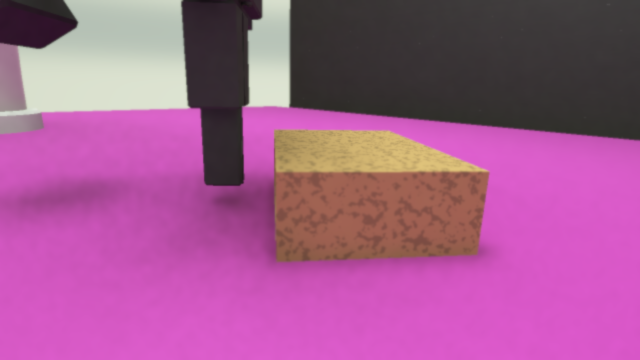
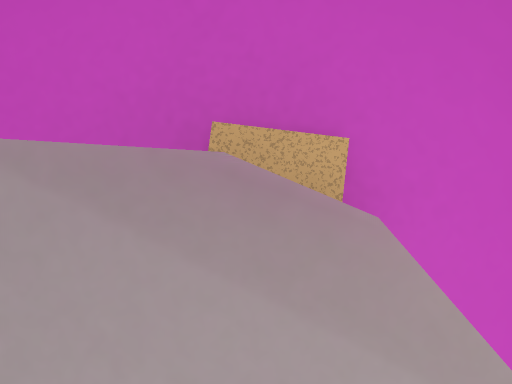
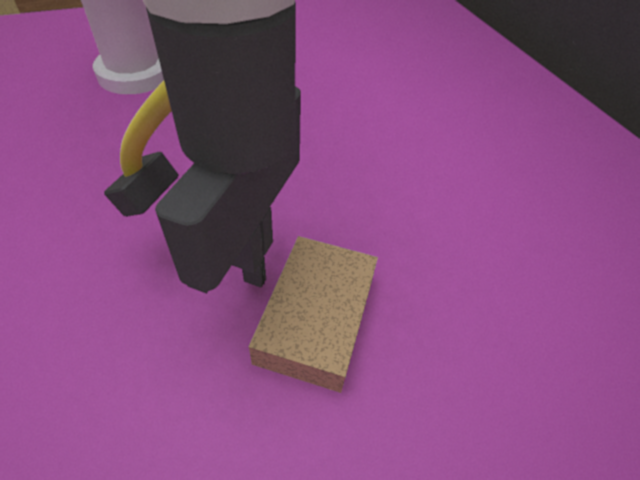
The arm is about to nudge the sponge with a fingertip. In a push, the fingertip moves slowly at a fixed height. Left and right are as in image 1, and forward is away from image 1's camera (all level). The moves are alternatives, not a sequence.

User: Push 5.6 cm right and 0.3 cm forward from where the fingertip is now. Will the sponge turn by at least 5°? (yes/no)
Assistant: yes

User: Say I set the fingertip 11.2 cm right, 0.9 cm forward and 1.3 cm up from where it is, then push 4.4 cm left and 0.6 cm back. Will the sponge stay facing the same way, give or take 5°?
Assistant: No

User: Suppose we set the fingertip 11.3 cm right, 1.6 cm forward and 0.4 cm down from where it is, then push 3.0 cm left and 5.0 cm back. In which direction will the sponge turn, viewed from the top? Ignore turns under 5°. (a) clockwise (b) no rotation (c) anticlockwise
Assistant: a

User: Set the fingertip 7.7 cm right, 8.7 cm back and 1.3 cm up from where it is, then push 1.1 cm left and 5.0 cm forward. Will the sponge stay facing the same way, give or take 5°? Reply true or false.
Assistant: true

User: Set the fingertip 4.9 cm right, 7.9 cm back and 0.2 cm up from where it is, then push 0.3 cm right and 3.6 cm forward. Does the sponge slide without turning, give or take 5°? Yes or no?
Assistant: Yes

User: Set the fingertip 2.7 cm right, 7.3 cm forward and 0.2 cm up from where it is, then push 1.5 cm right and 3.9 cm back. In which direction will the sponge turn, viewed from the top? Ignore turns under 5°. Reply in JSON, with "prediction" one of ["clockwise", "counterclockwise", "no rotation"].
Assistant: {"prediction": "no rotation"}
